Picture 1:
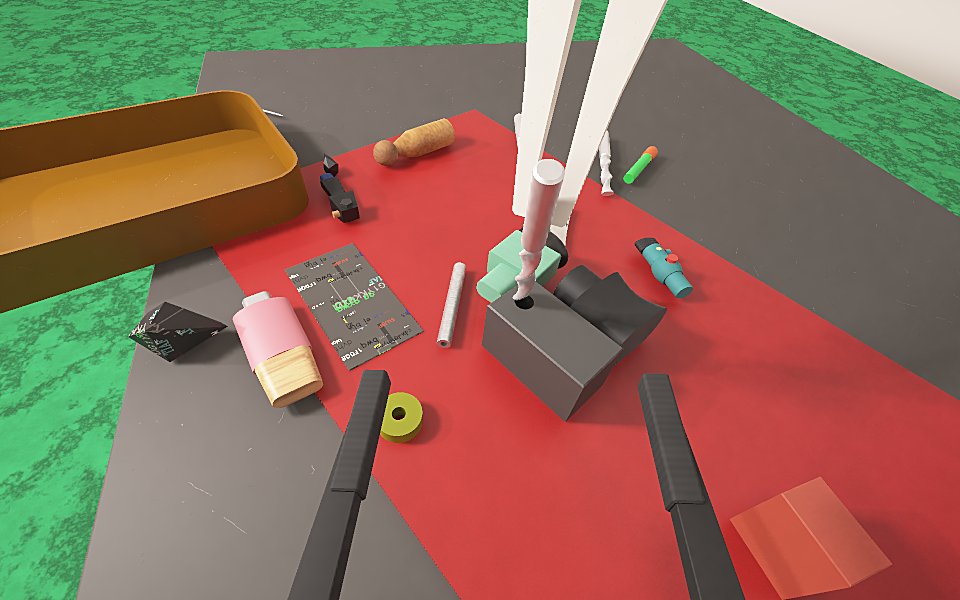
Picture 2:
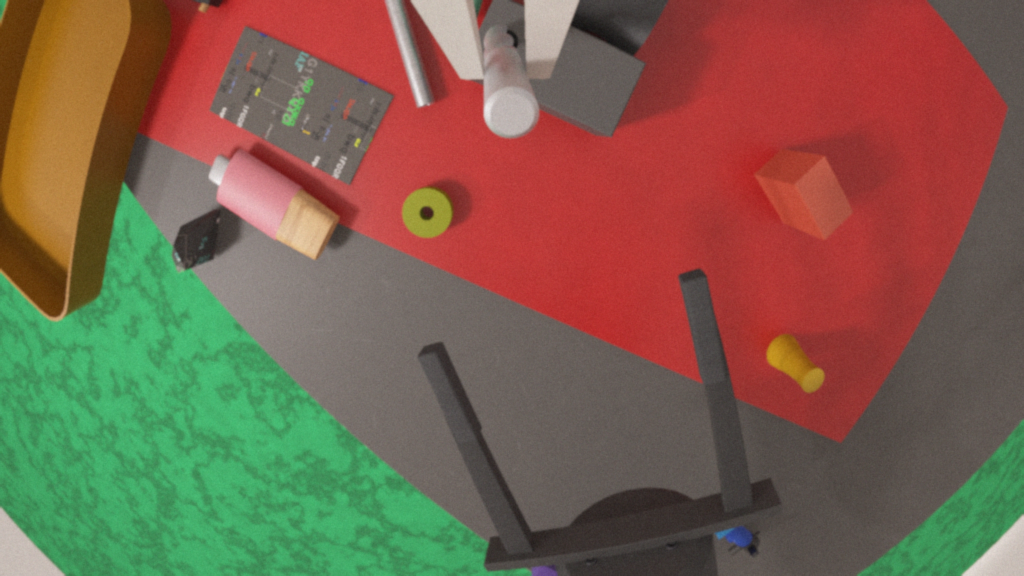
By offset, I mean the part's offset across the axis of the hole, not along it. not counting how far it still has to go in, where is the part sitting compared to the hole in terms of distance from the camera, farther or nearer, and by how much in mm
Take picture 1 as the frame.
farther, 3.2 mm
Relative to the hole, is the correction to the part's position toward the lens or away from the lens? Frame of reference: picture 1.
Toward the lens
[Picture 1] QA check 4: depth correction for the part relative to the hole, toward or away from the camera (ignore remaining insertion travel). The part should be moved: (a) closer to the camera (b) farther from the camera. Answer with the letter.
a
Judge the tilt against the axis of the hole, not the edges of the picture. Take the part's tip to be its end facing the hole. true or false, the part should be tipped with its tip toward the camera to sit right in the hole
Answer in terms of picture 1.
true
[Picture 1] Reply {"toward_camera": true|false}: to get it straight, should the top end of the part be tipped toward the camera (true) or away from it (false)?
{"toward_camera": false}
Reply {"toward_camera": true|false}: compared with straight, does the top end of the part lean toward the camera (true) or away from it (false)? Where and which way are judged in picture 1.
{"toward_camera": true}
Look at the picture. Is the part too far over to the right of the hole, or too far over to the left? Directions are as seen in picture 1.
left
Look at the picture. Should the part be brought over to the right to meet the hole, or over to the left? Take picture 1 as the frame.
right
